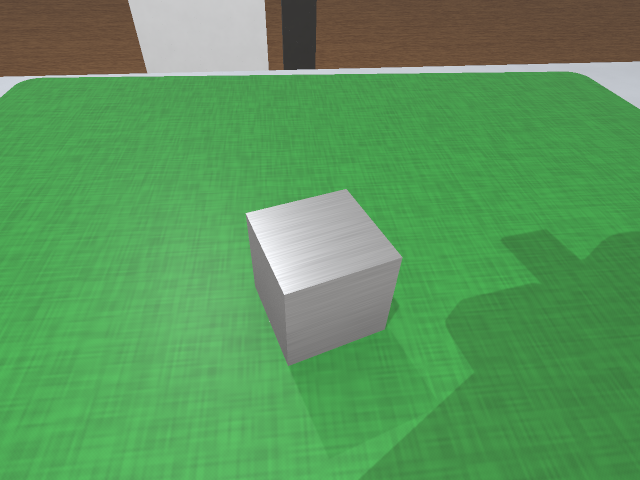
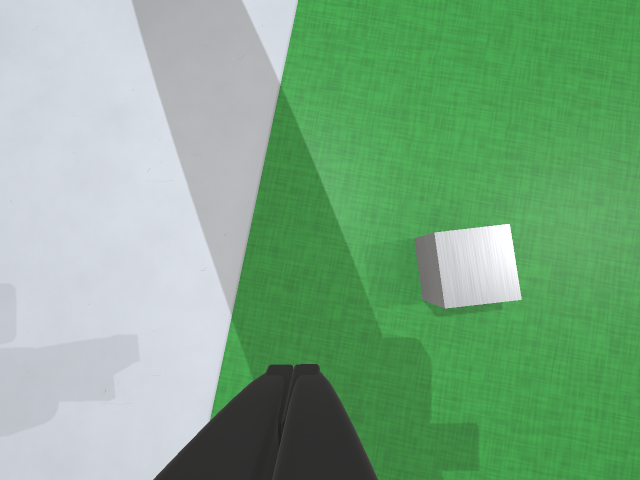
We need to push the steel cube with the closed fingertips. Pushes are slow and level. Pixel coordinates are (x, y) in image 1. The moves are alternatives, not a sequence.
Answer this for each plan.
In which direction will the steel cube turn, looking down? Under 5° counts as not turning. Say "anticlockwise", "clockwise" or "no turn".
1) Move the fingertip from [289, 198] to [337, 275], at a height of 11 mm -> clockwise
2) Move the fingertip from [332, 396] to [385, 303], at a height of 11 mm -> anticlockwise
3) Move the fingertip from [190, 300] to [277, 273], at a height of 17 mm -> clockwise
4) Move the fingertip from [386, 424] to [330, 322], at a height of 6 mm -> no turn
